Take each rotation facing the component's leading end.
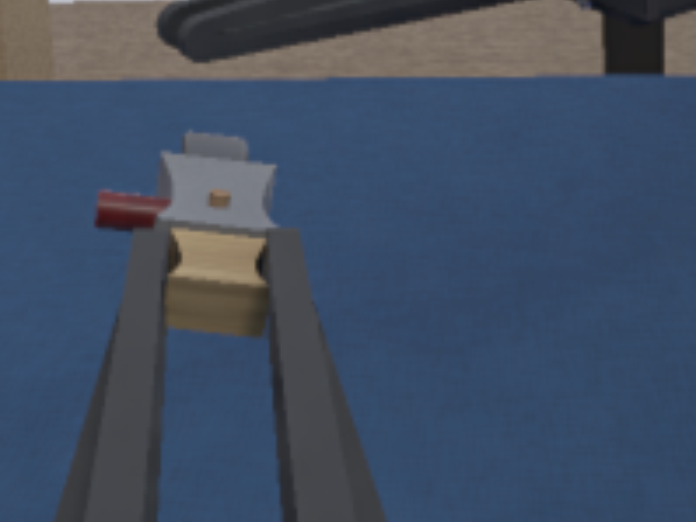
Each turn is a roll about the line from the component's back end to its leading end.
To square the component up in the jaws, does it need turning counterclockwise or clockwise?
clockwise
